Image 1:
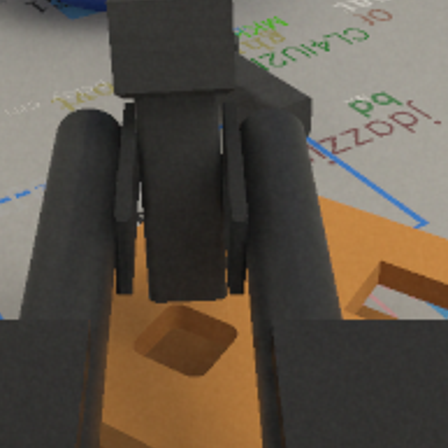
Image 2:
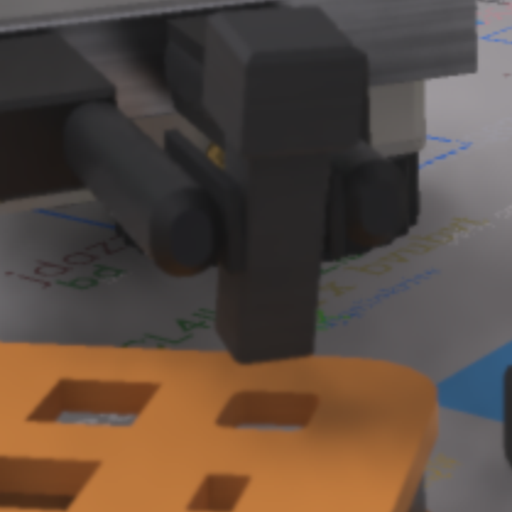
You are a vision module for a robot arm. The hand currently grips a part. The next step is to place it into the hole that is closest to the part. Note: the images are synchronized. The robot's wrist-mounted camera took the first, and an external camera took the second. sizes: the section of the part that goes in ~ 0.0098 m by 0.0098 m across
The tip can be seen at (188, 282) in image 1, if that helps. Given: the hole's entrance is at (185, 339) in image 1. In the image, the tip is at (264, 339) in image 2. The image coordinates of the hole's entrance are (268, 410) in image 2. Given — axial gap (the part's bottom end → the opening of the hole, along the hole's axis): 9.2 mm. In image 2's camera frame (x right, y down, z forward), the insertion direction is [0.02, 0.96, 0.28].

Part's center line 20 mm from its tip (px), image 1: (179, 135)
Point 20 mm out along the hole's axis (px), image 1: (184, 215)
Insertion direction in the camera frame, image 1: [0.01, 0.85, 0.53]
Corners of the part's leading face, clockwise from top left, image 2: (211, 324), (289, 314), (317, 355), (237, 366)
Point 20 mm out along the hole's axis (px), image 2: (261, 250)
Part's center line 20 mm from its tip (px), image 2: (274, 187)
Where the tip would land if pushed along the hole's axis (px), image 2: (267, 412)
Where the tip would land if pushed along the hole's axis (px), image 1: (188, 336)

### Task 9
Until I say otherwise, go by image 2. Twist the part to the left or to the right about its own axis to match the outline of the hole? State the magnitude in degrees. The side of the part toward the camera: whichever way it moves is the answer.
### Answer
Left, 33°

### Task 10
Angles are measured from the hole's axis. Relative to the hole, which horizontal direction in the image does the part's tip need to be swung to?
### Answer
Right

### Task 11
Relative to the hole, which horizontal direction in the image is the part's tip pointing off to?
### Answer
Left

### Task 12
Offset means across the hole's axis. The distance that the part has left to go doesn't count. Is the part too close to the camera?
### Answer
Yes.

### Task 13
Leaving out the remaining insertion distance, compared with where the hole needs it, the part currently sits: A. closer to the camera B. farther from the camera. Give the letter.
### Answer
A

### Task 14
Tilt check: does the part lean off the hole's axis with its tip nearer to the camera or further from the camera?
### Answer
Further

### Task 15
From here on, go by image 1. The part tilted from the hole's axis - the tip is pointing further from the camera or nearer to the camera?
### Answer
Nearer

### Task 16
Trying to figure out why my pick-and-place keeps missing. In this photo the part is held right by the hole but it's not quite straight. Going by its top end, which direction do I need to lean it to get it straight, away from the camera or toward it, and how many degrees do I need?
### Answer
Toward the camera, 11°
